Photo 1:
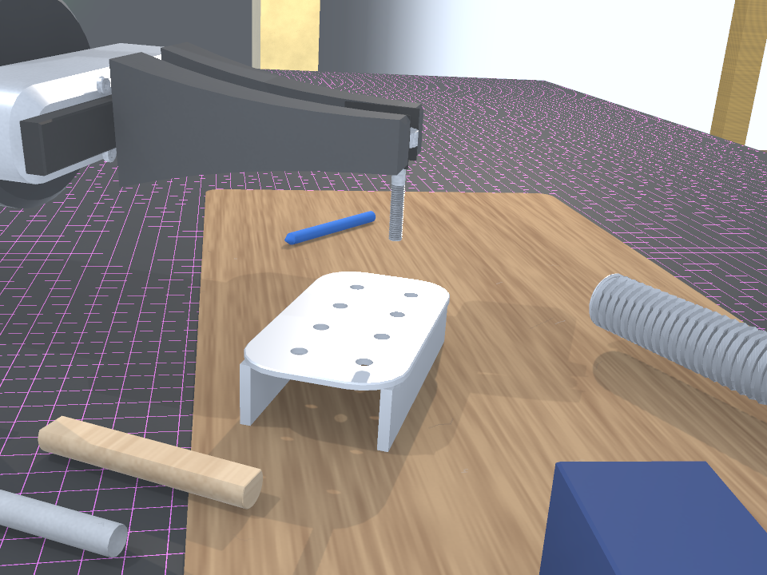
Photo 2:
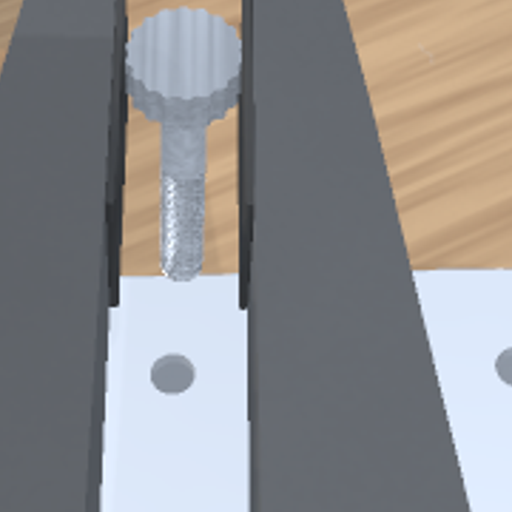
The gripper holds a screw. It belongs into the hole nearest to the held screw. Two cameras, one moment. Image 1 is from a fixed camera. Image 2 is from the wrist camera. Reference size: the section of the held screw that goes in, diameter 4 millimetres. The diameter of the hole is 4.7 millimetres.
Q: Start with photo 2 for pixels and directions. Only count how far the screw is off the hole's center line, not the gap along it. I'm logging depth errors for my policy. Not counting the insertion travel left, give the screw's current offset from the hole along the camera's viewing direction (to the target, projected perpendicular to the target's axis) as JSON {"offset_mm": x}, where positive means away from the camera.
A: {"offset_mm": -2}
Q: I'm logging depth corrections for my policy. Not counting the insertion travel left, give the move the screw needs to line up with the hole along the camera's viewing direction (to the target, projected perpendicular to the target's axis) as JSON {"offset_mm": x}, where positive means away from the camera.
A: {"offset_mm": 2}
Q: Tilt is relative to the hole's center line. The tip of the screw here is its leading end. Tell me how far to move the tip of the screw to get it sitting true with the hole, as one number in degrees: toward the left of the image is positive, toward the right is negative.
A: -3°
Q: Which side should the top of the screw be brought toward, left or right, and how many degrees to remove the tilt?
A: Left, 3°
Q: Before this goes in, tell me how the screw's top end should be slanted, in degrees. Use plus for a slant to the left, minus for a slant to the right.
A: +3°
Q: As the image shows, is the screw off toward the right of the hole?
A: Yes
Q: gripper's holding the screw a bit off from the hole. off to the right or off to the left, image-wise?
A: to the right
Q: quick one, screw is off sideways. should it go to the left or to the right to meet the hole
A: to the left
